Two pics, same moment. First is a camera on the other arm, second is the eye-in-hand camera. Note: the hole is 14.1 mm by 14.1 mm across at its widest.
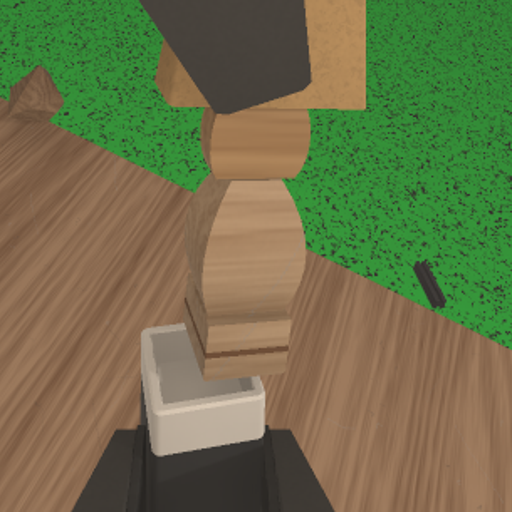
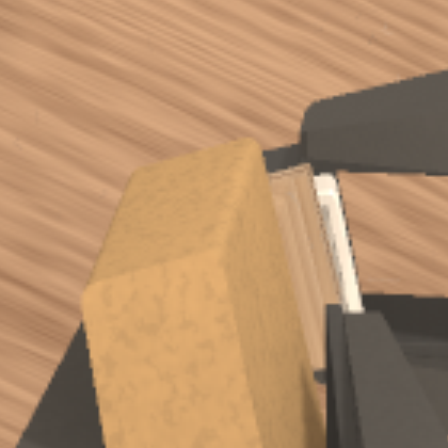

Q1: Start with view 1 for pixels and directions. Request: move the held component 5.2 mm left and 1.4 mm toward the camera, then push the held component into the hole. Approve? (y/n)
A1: No. Swing the held component's back end 5 deg left and 4 deg toward the camera, pivoting on its tip. Twist it 3 deg clockwise, as seen from its back end. Then make that move, and slide it straight in.
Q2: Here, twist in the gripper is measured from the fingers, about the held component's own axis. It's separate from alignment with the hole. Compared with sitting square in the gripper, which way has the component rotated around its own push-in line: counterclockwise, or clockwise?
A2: It has rotated counterclockwise, by 14 degrees.
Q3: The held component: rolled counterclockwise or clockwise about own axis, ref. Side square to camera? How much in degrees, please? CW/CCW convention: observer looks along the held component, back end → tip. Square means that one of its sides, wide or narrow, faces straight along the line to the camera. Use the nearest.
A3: Counterclockwise, 22 deg
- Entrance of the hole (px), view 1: (199, 359)
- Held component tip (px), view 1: (231, 347)
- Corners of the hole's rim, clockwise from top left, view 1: (151, 333), (231, 322), (253, 388), (162, 403)
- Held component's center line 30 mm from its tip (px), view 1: (251, 169)
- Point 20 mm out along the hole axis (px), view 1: (202, 243)
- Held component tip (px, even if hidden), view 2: (272, 239)
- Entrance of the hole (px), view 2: (283, 286)
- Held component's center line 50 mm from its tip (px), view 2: (225, 388)
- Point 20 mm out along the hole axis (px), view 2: (283, 359)
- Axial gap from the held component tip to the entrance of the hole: 1.1 mm
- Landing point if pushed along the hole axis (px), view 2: (272, 236)
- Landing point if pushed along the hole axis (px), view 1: (231, 354)
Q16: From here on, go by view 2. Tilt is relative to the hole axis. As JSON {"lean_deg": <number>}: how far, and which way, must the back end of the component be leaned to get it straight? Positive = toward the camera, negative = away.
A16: {"lean_deg": -5}
